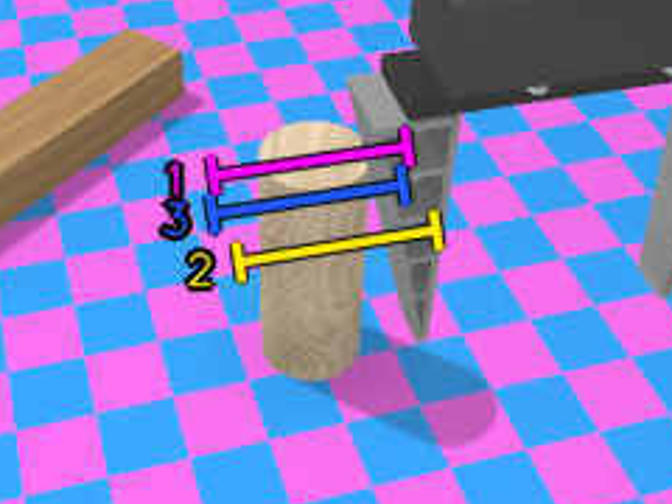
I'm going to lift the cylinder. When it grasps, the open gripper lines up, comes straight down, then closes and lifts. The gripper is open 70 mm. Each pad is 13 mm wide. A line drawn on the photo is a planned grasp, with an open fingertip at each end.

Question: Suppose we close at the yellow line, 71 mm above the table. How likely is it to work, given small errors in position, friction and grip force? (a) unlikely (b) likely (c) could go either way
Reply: a
